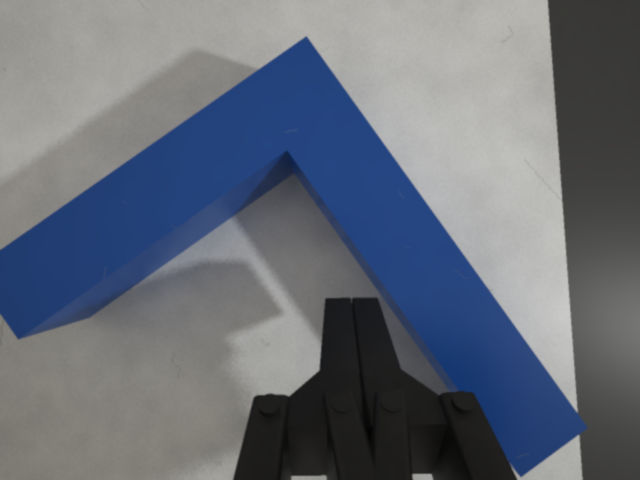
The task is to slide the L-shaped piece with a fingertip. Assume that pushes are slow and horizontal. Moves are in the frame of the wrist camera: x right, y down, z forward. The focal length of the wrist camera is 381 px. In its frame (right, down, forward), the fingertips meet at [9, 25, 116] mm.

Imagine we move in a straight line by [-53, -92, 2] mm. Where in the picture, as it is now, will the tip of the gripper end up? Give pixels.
[176, 24]

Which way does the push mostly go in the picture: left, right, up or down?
up

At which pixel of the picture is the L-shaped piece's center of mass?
[301, 238]

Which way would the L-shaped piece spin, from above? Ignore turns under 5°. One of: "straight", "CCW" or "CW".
straight
